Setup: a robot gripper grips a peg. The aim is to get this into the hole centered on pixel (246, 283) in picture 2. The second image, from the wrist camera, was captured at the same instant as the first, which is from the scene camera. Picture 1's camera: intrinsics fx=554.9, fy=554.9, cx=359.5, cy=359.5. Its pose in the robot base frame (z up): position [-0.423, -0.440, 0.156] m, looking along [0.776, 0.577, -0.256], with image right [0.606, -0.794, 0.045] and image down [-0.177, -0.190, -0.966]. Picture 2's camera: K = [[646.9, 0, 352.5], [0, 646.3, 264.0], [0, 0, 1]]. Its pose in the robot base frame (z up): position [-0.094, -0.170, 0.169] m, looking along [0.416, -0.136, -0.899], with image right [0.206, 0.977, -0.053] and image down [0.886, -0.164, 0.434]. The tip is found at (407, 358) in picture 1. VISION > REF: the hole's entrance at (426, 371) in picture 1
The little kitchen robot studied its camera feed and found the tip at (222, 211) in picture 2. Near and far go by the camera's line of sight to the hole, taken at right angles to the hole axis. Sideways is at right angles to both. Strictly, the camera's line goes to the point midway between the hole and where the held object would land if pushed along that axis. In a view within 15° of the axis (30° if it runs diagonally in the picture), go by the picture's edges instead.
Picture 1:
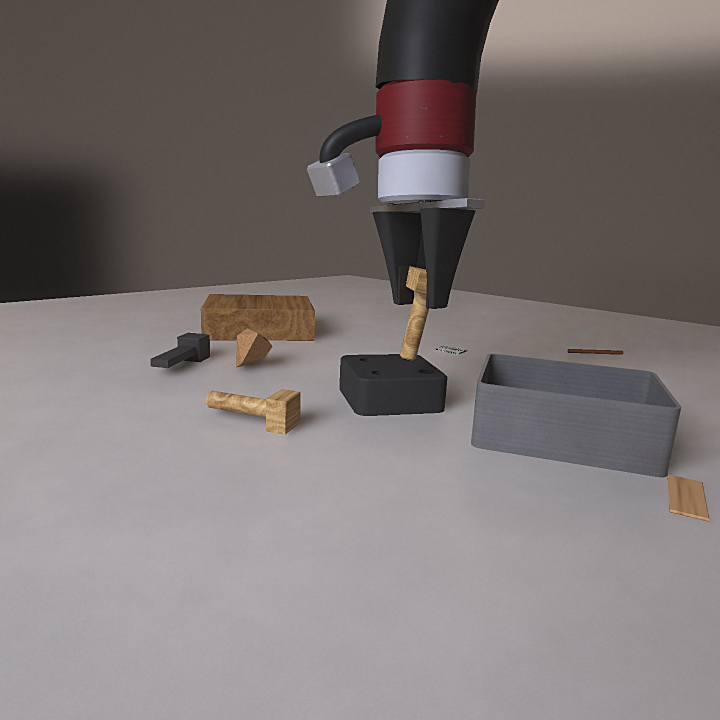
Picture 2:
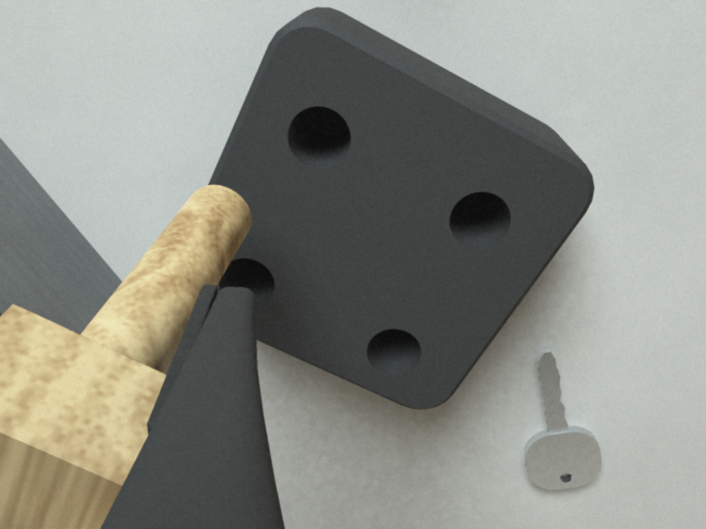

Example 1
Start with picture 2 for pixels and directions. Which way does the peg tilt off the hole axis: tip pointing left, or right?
Right
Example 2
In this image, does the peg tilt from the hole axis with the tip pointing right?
Yes
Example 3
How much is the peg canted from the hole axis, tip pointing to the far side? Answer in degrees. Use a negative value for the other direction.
-10
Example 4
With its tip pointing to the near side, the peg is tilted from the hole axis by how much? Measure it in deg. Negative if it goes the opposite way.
10
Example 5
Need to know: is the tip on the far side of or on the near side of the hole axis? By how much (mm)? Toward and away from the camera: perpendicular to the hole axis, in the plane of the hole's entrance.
Near side, 22 mm
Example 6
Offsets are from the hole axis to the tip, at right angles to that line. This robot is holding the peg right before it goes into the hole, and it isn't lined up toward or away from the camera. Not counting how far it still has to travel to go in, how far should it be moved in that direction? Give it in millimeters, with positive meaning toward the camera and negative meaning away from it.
-22 mm
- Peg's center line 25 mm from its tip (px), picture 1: (415, 328)
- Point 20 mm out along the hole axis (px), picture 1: (428, 348)
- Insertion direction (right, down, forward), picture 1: [-0.05, 0.97, 0.26]
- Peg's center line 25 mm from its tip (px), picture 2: (174, 280)
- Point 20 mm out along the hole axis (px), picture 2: (228, 326)
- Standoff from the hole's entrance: 15 mm
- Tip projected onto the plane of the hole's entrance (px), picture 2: (237, 187)
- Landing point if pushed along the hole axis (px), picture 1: (406, 376)
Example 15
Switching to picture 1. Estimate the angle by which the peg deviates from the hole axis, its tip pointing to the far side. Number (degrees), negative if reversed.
-2
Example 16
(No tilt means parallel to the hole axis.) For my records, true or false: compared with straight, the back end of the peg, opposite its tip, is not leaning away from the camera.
False
